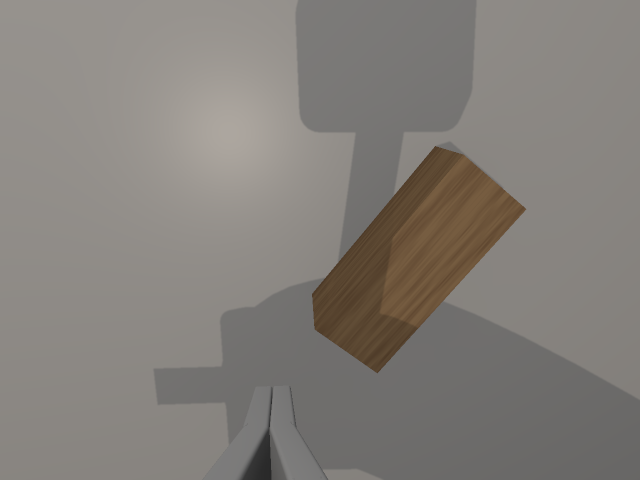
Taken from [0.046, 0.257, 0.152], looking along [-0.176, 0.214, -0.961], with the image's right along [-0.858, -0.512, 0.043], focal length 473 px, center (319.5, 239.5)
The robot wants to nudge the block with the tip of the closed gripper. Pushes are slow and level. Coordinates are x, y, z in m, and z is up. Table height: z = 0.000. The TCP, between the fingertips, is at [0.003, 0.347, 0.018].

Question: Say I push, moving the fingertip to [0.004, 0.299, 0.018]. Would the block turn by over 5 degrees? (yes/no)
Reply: yes

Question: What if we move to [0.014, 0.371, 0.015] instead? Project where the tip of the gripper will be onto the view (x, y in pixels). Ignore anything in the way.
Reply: [212, 450]

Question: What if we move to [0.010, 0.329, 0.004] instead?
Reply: [282, 345]

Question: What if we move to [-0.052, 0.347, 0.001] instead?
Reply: [402, 449]
